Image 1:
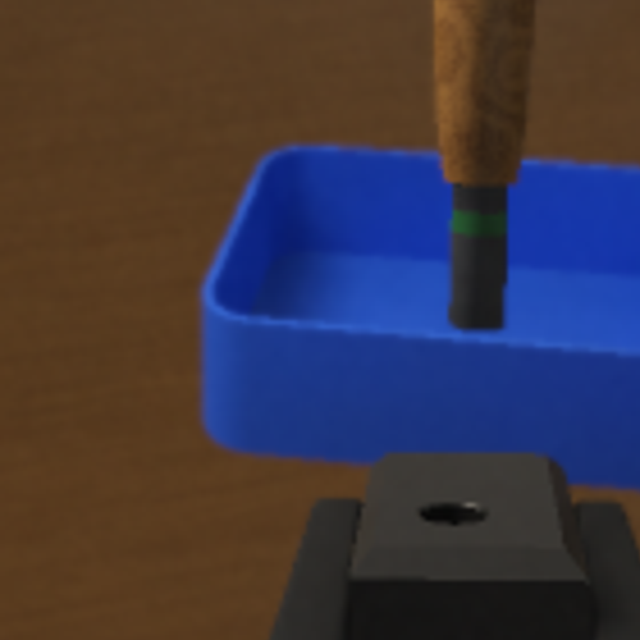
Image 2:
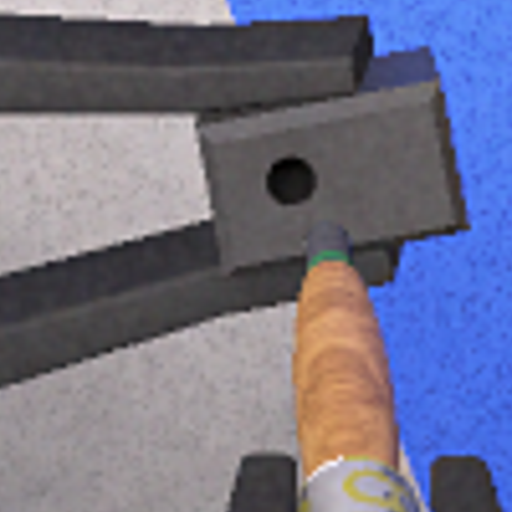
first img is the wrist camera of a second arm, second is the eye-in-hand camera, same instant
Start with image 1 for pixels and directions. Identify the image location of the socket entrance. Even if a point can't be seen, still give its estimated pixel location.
(453, 512)
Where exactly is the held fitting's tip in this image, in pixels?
(476, 326)
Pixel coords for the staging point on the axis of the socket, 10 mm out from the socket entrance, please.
(451, 396)
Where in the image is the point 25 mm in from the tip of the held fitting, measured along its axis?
(483, 58)
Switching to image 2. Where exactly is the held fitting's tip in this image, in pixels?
(327, 241)
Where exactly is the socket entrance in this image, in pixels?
(291, 182)
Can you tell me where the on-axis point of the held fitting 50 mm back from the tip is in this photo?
(351, 471)
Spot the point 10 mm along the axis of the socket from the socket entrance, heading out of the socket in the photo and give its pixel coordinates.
(293, 210)
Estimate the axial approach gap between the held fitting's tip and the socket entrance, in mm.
15.5 mm
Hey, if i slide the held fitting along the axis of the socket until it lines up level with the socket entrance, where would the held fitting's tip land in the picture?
(322, 195)
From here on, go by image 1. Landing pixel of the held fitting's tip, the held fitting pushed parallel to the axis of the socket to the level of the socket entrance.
(480, 500)
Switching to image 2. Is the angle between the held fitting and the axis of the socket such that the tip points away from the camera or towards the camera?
Towards
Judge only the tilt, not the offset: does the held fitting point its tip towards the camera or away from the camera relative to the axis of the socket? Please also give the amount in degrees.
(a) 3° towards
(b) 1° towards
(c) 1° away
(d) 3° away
a
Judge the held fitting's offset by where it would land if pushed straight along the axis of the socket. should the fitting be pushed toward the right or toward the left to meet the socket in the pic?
toward the left
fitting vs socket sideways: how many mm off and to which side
3.9 mm, right
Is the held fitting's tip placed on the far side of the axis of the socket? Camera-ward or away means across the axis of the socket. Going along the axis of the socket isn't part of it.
Yes
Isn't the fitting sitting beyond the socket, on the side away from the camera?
Yes
